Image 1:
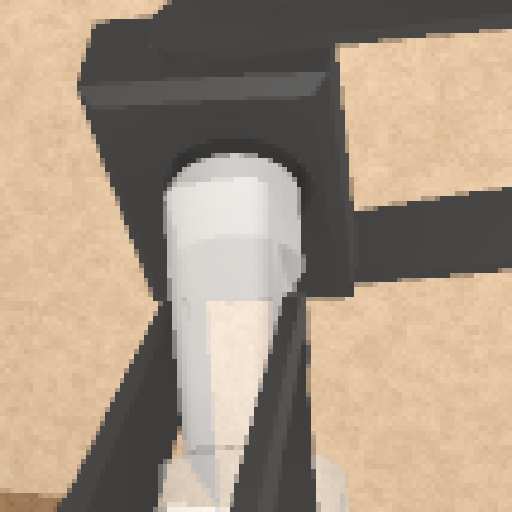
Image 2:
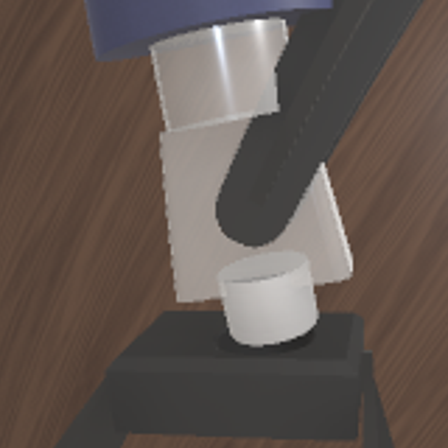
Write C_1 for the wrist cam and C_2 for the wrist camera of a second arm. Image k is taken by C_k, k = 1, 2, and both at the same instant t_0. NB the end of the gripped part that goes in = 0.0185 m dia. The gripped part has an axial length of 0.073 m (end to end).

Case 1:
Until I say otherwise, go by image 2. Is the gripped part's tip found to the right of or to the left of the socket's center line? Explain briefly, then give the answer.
Tip at (274, 326), socket at (263, 336)
Gap along the axis ≈ 2.2 mm
Pushed straight in, it lands at (275, 336)
Its miss has a component of 11.2 px to the right
Scale that way ≈ 4.81 px/mm
Offset = 11.2 / 4.81 = 2.3 mm
Answer: right
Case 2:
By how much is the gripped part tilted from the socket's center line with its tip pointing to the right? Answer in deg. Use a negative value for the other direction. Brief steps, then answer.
Tip at (274, 326)
50 mm back along its center line: (226, 82)
If it were straight, that would be at (268, 78)
The difference has a component of 42.2 px to the left
At about 5.37 px/mm, that's 42.2 / 5.37 = 7.9 mm
Its back end leans asin(7.9 / 50) = 9° that way, so its tip points to the right
Answer: 9
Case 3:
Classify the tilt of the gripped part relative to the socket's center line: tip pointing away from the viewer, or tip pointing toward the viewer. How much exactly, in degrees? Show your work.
If it were straight, the gripped part would be seen about 72° from end-on
It's seen about 68° from end-on
Its back end leans 72 - 68 = 4° toward the viewer, so its tip points away from the viewer
Answer: away, 4°
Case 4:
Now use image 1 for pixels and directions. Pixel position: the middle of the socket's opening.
(239, 189)
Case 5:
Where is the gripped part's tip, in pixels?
(233, 190)
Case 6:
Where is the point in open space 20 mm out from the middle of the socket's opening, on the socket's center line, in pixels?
(226, 302)
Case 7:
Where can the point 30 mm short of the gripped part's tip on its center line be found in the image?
(239, 384)
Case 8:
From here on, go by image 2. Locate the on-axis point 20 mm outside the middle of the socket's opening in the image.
(259, 241)
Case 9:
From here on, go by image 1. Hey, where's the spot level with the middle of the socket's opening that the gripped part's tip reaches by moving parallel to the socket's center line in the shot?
(234, 178)
